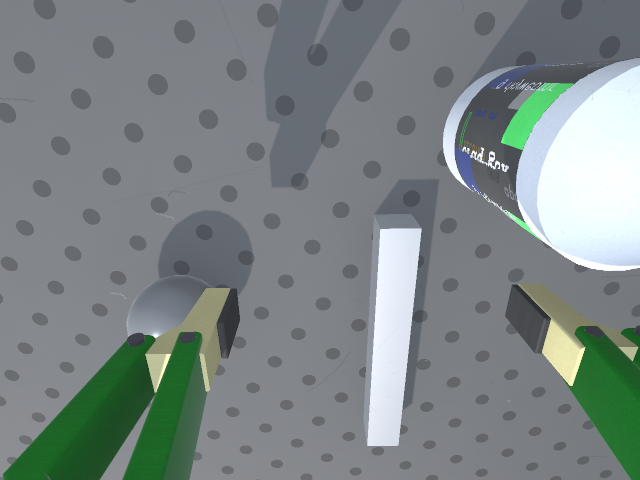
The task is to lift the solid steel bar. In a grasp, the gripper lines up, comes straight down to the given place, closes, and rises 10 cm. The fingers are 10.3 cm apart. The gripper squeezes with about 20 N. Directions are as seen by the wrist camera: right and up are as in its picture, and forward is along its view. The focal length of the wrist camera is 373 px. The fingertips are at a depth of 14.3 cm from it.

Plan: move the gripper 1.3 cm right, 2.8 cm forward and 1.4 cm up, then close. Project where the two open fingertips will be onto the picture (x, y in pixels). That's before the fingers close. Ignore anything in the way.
(281, 262) and (505, 259)

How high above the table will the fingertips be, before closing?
1.4 cm

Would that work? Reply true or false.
true

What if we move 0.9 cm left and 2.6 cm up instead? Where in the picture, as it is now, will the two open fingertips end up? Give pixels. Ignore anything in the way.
(216, 235) and (485, 232)

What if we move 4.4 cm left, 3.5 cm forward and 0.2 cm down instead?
(162, 296) and (378, 293)
